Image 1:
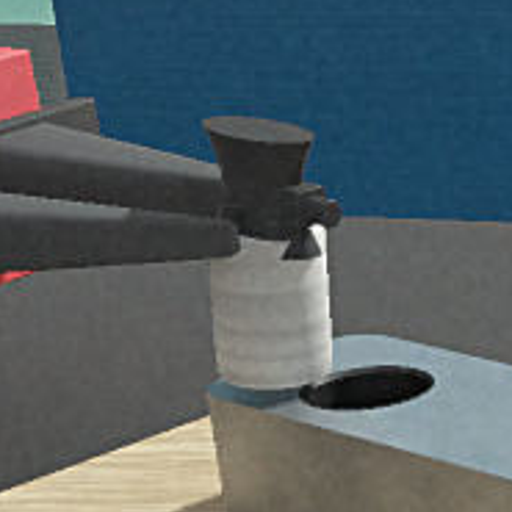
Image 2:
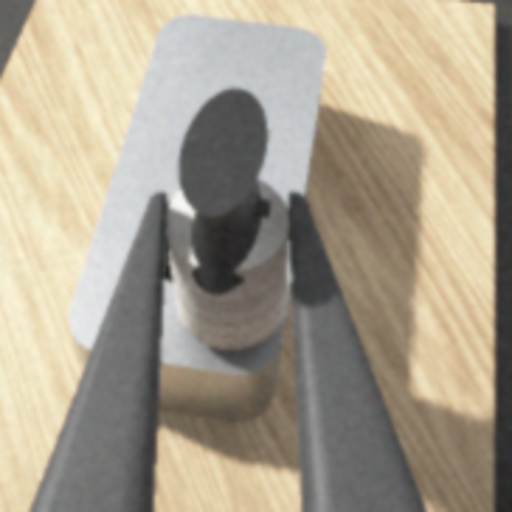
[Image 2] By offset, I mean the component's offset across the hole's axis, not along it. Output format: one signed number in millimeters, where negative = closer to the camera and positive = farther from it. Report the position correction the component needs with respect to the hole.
17.2
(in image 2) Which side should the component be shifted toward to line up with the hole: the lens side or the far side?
the far side
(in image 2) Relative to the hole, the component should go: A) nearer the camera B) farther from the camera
B
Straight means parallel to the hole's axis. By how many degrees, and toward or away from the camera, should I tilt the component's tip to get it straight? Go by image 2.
3.5 degrees, away from the camera.
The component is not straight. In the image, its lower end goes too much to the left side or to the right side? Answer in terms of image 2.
right
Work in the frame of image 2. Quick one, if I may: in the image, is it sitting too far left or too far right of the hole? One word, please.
right
